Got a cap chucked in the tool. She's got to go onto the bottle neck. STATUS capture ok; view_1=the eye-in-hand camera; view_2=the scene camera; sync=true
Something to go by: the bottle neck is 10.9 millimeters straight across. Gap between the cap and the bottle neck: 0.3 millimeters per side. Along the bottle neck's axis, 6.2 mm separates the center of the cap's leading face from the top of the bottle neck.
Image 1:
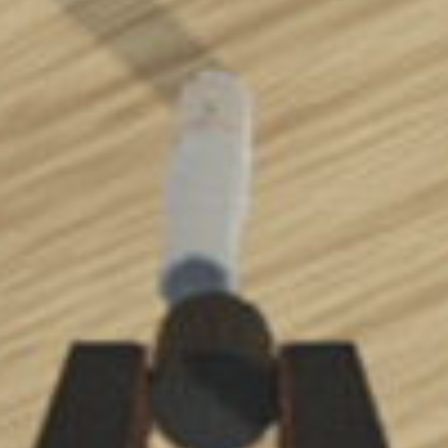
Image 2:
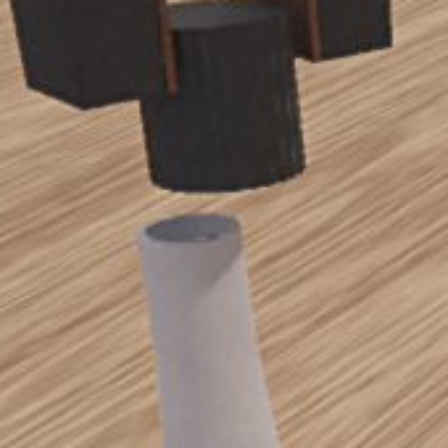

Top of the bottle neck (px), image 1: [195, 287]
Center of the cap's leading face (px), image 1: [213, 342]
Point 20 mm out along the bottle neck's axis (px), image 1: [187, 360]
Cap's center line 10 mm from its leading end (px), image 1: [213, 380]
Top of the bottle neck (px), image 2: [187, 227]
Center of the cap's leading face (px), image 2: [228, 172]
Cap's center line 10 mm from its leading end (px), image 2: [216, 75]
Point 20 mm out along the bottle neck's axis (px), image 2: [159, 36]
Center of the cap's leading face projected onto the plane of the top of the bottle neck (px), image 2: [236, 230]
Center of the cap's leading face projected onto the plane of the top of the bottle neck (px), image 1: [215, 320]
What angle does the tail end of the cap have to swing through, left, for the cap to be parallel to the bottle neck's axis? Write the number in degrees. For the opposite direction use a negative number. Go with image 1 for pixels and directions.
+1
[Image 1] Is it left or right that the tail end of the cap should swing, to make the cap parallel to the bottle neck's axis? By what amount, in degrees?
1 degree left
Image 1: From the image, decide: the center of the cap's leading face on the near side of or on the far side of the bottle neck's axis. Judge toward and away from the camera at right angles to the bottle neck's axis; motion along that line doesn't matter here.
Far side
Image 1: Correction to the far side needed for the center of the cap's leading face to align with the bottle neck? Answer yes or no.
No
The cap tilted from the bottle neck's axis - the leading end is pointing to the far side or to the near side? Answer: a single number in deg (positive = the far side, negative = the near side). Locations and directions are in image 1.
+1
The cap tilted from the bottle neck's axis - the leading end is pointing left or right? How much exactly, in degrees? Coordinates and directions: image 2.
1 degree left
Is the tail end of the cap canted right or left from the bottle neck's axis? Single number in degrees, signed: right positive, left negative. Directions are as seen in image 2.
+1
